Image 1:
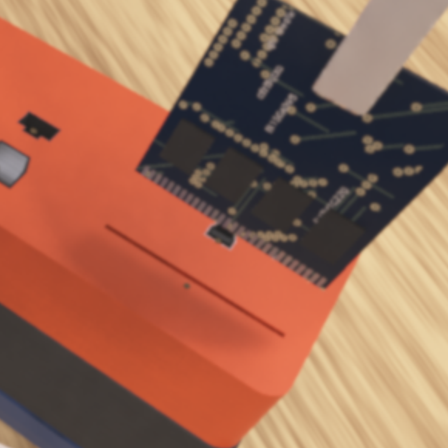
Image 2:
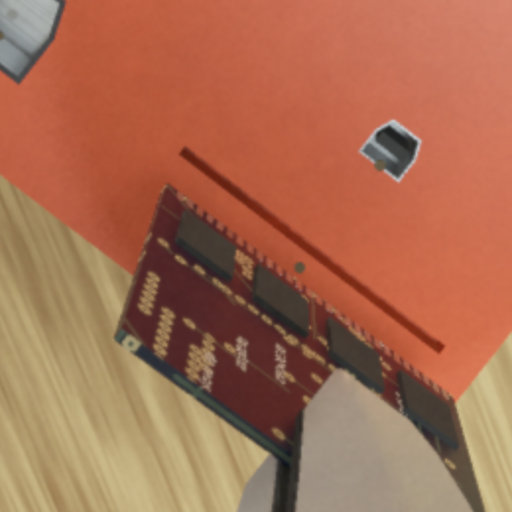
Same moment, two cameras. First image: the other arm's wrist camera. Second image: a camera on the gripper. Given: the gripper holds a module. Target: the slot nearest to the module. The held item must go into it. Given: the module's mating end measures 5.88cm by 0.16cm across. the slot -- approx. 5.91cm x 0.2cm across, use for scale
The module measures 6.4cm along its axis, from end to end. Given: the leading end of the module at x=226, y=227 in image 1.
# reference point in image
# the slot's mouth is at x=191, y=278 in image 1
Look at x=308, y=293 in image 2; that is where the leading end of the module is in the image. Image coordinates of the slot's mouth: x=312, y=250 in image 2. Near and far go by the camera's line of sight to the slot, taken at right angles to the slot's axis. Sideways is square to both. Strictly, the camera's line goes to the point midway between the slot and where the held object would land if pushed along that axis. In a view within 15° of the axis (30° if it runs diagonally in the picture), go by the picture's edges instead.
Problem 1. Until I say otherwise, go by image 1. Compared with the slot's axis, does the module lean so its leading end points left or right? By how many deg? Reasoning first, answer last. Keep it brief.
Leading end at x=226, y=227
30 mm back along its center line: x=284, y=152
If it were straight, that would be at x=278, y=151
The difference has a component of 5.9 px right
At about 4.23 px/mm, that's 5.9 / 4.23 = 1.4 mm
Its back end leans asin(1.4 / 30) = 3° that way, so its leading end points left
Final answer: 3 deg left
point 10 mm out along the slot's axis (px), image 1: x=205, y=258
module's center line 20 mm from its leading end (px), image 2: x=310, y=340
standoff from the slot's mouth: 23.7 mm
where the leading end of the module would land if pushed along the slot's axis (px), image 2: x=313, y=249
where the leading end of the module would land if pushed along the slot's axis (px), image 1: x=192, y=278
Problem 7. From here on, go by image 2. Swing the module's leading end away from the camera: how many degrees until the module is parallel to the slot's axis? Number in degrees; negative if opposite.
0
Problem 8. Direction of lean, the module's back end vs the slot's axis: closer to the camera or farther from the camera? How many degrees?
0 deg
